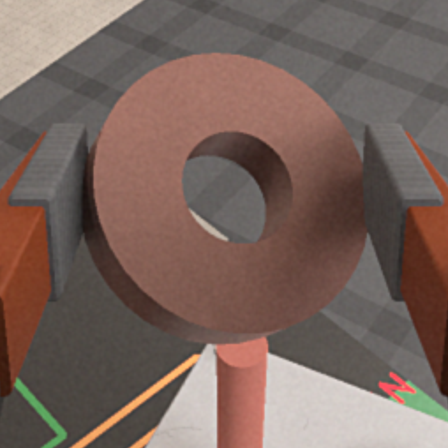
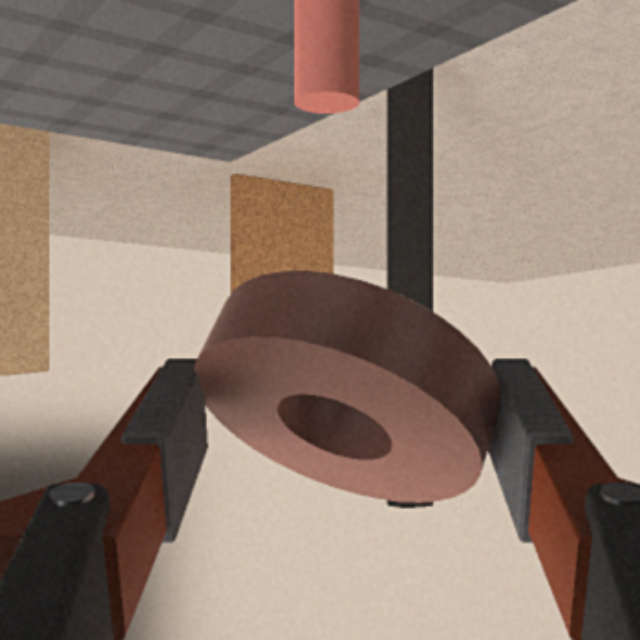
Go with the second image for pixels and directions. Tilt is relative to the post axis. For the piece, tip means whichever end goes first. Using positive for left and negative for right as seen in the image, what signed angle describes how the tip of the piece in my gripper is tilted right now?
-19°
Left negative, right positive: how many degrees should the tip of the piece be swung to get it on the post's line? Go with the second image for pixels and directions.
-19°
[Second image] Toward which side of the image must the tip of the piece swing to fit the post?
Left
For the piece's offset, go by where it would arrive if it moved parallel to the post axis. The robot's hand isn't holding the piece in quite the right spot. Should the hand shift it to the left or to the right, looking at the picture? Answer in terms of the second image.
It should shift it to the left.
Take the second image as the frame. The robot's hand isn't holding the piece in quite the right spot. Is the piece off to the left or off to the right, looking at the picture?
It's off to the right.
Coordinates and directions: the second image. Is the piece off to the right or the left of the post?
It's off to the right.
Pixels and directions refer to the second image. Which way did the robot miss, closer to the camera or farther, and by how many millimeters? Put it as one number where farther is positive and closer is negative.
-3 mm
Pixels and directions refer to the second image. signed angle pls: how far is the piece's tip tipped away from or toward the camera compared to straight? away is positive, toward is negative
+28°
